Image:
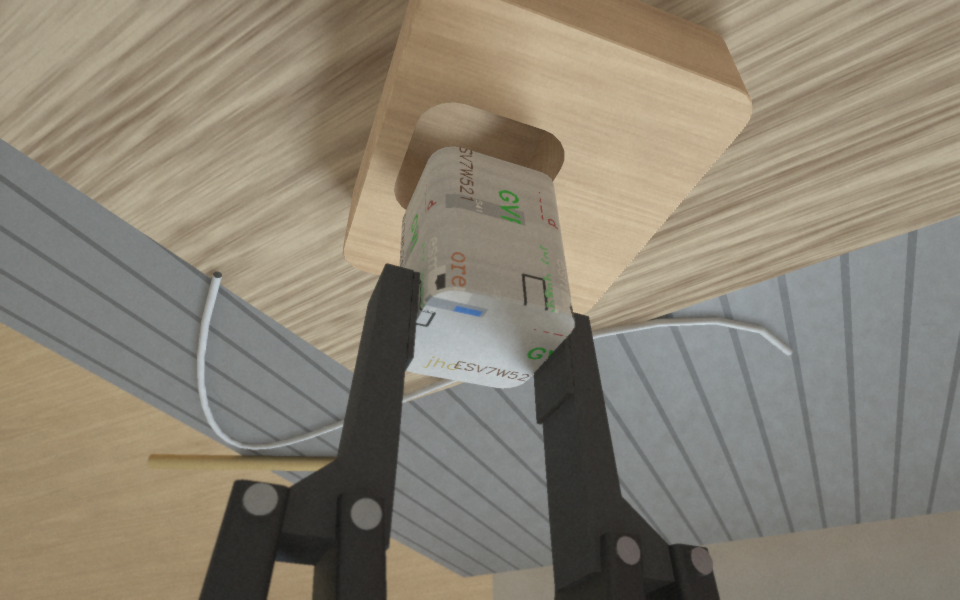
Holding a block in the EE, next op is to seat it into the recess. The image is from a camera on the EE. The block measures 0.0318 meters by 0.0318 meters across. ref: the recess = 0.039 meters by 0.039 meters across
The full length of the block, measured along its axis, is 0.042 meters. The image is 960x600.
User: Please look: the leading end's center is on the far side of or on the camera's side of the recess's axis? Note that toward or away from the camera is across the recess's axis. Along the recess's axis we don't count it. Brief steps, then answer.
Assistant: Leading end at (476, 205), recess at (477, 176)
Gap along the axis ≈ 12.4 mm
Pushed straight in, it lands at (476, 172)
Its miss has a component of 3.4 px towards the camera
Scale that way ≈ 2.96 px/mm
Offset = 3.4 / 2.96 = 1.1 mm
Final answer: Camera's side

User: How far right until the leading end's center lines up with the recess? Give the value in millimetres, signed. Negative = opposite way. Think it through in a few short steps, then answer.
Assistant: Leading end at (476, 205), recess at (477, 176)
Gap along the axis ≈ 12.4 mm
Pushed straight in, it lands at (476, 172)
Its miss has a component of 0.7 px left
Scale that way ≈ 3.82 px/mm
Offset = 0.7 / 3.82 = 0.2 mm
Final answer: 0.2

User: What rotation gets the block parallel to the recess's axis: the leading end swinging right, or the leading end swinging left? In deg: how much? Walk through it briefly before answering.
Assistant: Leading end at (476, 205)
30 mm back along its center line: (480, 301)
If it were straight, that would be at (475, 300)
The difference has a component of 4.4 px right
At about 4.55 px/mm, that's 4.4 / 4.55 = 1.0 mm
Its rear end leans asin(1.0 / 30) = 2° that way, so its leading end points left
Final answer: Right, 2 degrees

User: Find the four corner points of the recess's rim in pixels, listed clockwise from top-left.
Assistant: (427, 92), (578, 140), (515, 242), (386, 207)

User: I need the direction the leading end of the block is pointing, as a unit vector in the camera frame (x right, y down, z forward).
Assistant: [-0.03, -0.79, 0.61]

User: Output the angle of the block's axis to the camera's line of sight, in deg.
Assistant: 44 degrees

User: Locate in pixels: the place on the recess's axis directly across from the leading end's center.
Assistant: (476, 209)
